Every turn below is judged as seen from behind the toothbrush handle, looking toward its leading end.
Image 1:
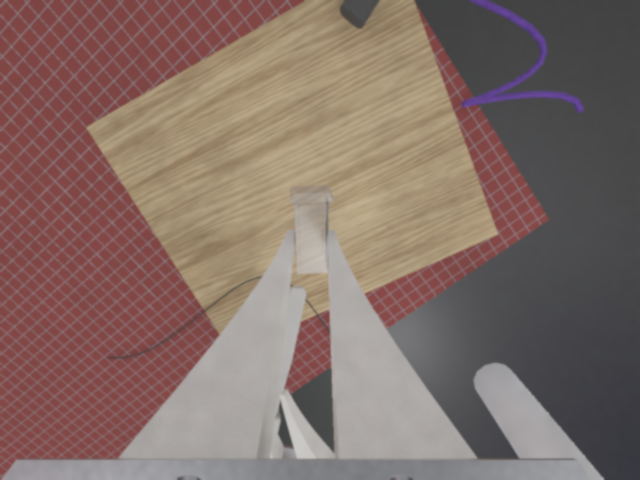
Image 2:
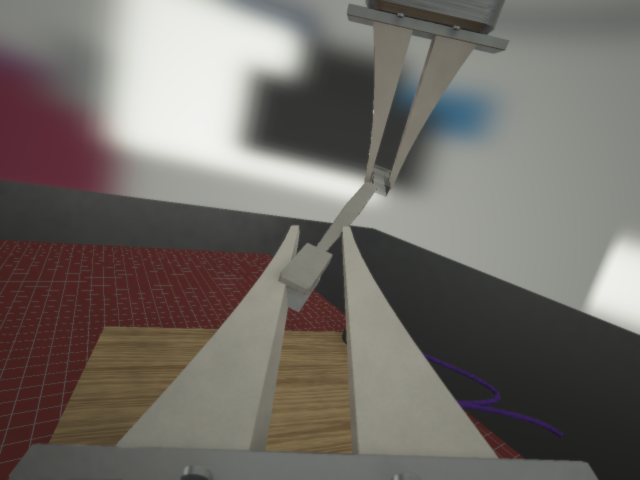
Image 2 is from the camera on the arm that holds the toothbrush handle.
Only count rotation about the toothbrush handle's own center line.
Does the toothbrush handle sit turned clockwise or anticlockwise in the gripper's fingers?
clockwise

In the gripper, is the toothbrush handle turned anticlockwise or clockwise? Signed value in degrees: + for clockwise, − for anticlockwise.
18
